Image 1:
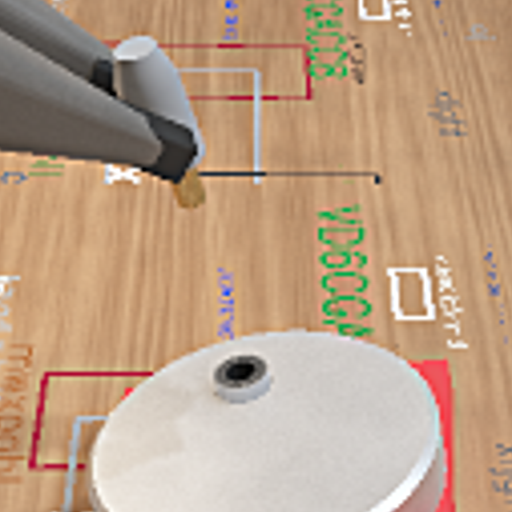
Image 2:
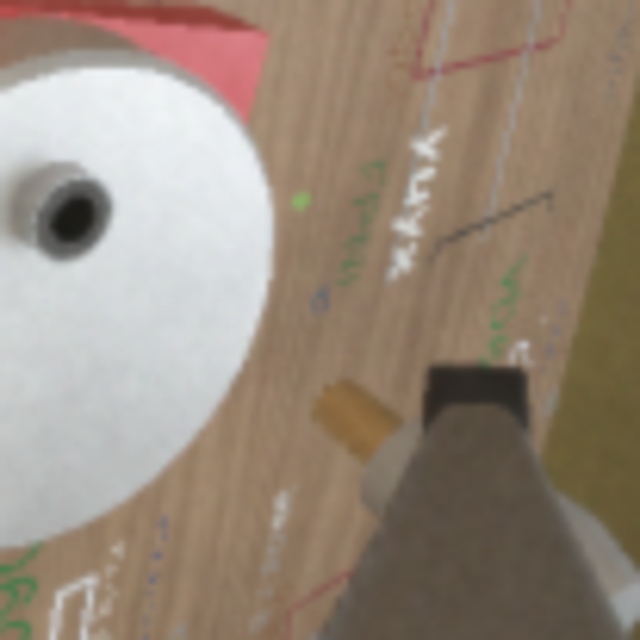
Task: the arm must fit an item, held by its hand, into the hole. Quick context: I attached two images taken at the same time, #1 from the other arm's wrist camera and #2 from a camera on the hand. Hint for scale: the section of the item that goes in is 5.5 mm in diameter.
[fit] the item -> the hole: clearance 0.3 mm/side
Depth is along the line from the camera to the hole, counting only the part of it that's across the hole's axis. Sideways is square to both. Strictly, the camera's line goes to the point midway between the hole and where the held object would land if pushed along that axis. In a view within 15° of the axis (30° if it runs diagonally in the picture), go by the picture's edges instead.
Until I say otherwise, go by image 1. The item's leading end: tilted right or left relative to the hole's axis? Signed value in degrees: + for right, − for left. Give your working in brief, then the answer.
Leading end at (193, 202)
30 mm back along its center line: (143, 71)
If it were straight, that would be at (158, 60)
The difference has a component of 17.6 px left
At about 5.83 px/mm, that's 17.6 / 5.83 = 3.0 mm
Its rear end leans asin(3.0 / 30) = 6° that way, so its leading end points right
=> 6

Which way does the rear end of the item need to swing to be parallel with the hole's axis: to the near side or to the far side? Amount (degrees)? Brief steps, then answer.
If it were straight, the item would be seen about 59° from end-on
It's seen about 54° from end-on
Its rear end leans 59 - 54 = 5° to the near side, so its leading end points to the far side
=> 5° to the far side
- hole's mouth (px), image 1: (240, 371)
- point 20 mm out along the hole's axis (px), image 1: (221, 291)
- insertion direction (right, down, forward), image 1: [0.11, 0.80, 0.59]
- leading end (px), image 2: (330, 398)
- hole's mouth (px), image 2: (73, 219)
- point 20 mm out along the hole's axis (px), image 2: (189, 299)
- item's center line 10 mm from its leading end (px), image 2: (403, 457)
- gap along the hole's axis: 41.0 mm
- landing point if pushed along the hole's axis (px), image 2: (65, 222)
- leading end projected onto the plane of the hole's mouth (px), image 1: (234, 373)
